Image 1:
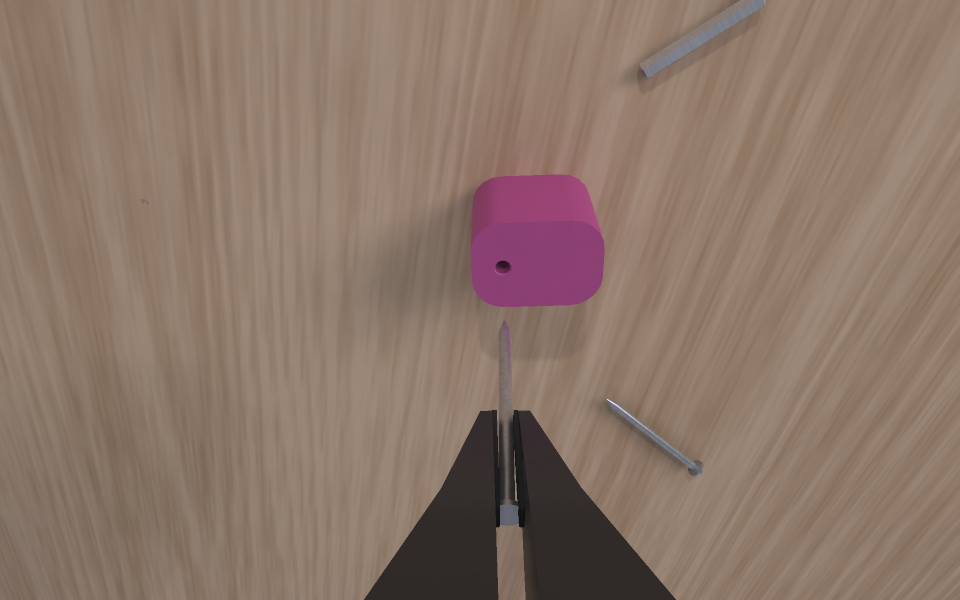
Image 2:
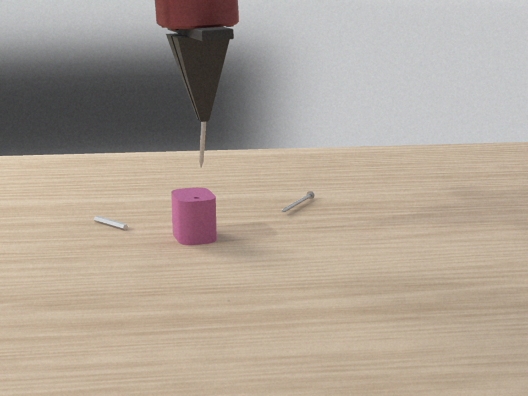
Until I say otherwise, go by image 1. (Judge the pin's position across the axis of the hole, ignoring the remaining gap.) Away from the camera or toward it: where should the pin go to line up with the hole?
Toward it
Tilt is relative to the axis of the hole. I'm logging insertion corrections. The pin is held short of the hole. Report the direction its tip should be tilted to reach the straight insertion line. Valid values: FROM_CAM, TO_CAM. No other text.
FROM_CAM
